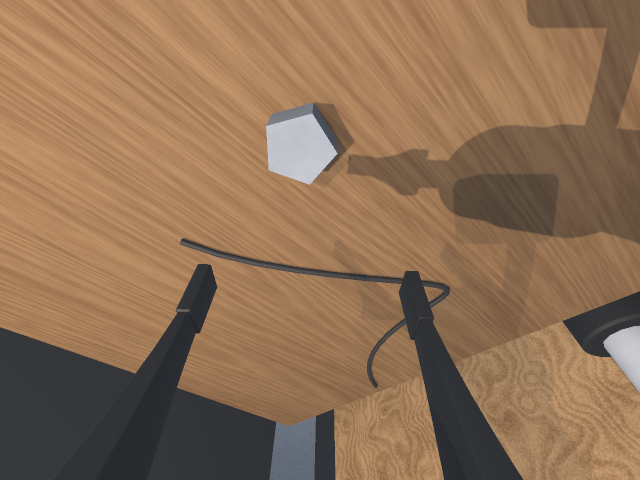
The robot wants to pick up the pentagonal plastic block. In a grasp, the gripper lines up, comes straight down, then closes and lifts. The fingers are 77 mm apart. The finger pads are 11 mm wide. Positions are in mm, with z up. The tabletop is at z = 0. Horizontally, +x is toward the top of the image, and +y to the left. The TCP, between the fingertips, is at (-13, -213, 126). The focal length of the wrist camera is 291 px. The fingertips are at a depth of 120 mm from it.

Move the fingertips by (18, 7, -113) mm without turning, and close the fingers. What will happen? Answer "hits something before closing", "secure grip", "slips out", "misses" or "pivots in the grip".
secure grip
